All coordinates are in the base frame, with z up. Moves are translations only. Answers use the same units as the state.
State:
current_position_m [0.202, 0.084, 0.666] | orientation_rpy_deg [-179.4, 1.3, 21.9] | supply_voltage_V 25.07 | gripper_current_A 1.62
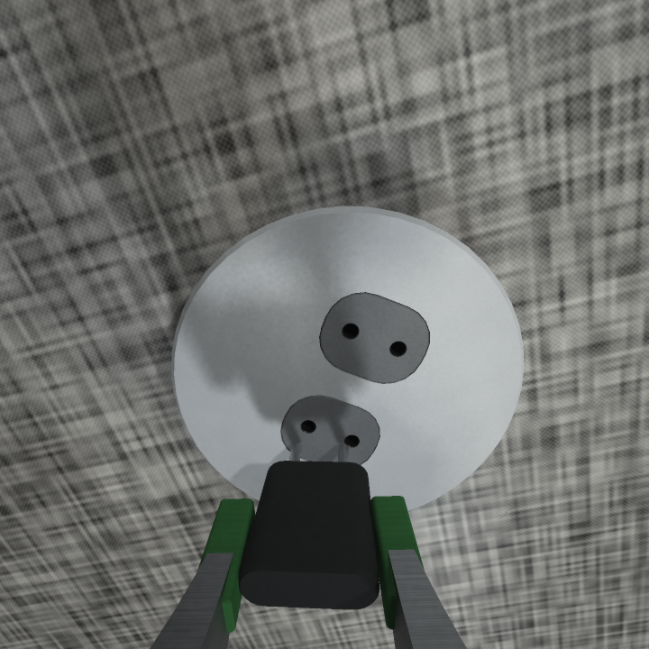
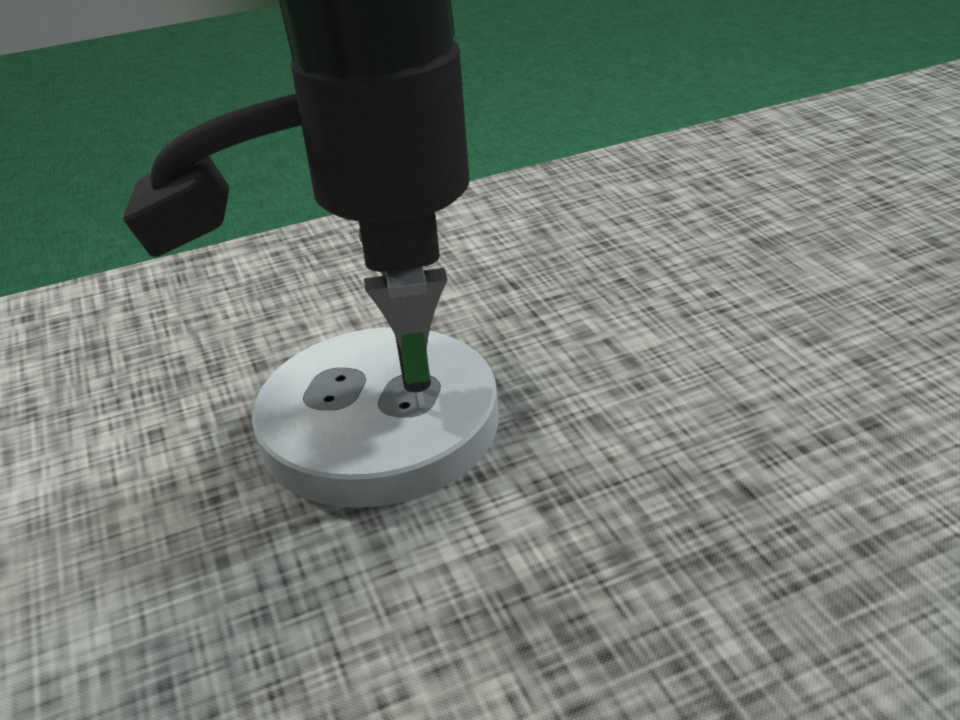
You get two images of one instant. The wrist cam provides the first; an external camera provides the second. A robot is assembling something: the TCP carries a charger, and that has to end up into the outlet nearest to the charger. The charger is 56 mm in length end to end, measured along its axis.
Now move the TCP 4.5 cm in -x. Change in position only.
[-0.045, 0.000, 0.000]
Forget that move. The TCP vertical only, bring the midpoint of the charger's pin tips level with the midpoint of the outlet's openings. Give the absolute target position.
[0.202, 0.084, 0.664]
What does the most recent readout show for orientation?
[-179.4, 1.3, 21.9]
